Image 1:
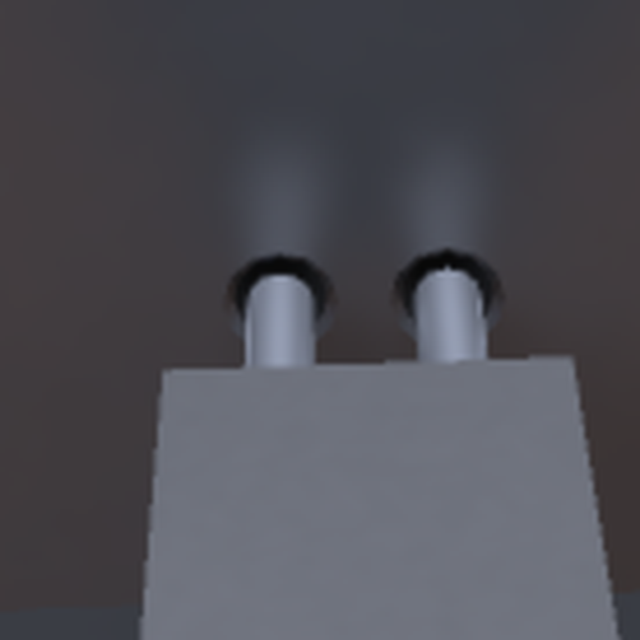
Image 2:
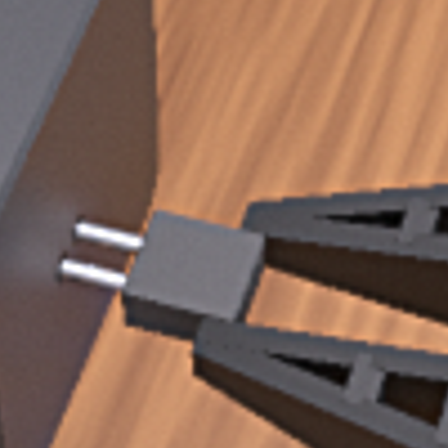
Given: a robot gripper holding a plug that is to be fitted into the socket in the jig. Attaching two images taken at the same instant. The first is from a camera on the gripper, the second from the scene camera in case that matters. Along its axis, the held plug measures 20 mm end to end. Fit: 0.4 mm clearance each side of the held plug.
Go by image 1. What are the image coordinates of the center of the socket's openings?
[364, 301]
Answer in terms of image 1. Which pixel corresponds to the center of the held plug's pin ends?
[364, 301]
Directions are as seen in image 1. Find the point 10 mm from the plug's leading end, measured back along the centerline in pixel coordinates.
[372, 513]
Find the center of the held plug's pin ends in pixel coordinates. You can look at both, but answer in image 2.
[71, 249]
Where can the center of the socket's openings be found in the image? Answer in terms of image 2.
[70, 249]
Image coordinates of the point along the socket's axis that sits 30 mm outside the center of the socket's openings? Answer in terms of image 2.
[344, 322]
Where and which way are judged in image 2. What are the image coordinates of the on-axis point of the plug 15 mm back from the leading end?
[207, 284]
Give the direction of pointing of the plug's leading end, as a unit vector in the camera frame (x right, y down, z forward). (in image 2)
[-0.95, -0.24, 0.19]
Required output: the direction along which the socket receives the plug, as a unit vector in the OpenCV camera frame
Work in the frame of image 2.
[-0.95, -0.25, 0.19]
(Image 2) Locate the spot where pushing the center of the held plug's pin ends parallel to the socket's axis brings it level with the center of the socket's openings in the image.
[70, 249]
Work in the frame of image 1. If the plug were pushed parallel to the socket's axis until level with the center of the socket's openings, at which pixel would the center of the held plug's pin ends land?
[364, 298]
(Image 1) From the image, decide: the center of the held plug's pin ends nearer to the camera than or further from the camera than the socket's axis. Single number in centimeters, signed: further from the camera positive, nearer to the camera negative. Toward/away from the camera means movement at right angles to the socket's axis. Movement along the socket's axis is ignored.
-0.01
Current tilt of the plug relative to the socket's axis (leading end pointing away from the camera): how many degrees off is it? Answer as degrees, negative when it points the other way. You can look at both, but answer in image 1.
0
